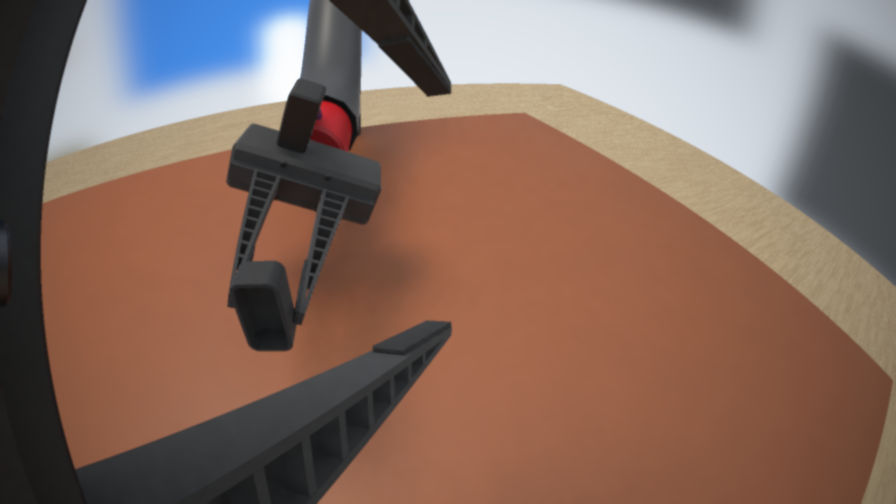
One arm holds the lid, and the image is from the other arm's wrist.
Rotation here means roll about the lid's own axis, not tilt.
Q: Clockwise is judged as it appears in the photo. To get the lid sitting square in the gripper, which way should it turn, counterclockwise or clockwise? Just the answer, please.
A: Clockwise

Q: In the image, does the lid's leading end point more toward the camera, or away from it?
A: Toward

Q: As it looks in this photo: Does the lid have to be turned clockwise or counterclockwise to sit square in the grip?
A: Clockwise

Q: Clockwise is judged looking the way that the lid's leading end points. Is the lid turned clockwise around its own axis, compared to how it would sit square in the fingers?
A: Yes
